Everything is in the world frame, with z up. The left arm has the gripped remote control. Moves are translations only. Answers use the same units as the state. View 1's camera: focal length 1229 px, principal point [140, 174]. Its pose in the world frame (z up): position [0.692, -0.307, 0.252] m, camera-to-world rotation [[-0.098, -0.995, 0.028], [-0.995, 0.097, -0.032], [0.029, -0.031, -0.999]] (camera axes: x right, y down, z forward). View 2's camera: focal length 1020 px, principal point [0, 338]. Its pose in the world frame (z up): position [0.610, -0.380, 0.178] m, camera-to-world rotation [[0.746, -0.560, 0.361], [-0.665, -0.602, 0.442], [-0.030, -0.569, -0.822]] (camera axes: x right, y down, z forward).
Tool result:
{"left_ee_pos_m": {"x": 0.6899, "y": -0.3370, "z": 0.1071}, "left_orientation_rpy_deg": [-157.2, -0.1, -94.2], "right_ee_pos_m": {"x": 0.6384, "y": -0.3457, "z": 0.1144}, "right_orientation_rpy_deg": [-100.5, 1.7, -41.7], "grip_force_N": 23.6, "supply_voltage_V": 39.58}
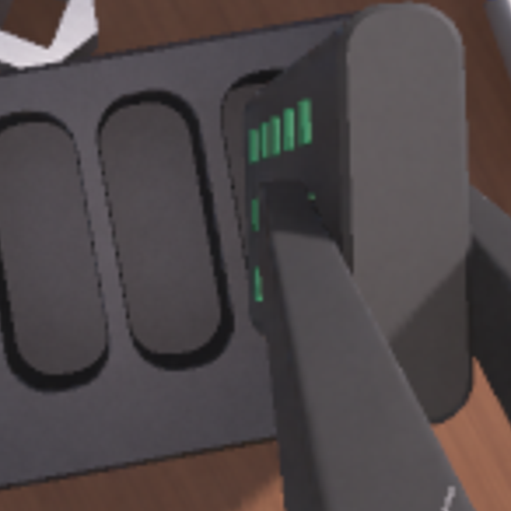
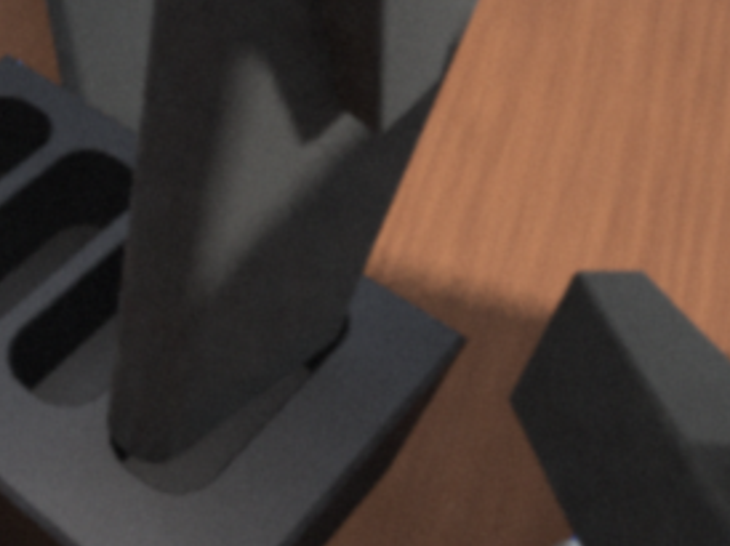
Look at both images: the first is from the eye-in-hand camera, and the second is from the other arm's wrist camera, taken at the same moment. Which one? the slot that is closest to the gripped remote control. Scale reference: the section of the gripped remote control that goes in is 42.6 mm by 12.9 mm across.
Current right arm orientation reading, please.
[-100.5, 1.7, -41.7]
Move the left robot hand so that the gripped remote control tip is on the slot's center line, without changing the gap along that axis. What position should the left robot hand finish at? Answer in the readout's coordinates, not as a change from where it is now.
{"x": 0.6907, "y": -0.3380, "z": 0.1071}
